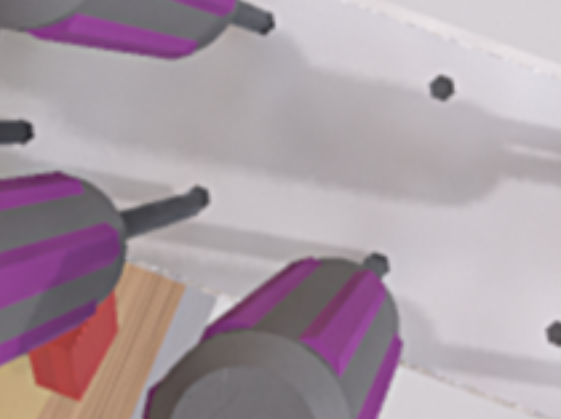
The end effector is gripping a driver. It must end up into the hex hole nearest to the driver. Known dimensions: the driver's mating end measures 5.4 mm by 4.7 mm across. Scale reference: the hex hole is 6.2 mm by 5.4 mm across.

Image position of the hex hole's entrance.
[197, 198]
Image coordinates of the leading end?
[191, 204]
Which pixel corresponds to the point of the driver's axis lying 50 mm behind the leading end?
[117, 227]
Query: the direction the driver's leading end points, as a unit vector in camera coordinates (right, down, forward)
[0.05, 0.02, 1.00]
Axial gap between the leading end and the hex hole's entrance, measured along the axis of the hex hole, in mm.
Unclear from nearly end-on: about 0 to 12 mm. A look from the side would help.
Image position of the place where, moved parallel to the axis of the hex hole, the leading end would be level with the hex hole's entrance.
[199, 202]
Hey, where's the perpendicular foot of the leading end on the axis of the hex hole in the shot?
[190, 200]
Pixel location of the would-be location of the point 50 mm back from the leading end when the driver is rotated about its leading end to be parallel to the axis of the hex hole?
[117, 227]
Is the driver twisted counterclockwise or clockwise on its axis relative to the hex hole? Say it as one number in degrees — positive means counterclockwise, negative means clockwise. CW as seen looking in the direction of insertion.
+20
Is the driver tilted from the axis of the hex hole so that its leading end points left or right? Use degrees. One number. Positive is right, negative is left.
0
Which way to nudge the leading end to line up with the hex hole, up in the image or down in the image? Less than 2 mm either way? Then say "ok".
ok
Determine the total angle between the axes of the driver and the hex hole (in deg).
0°
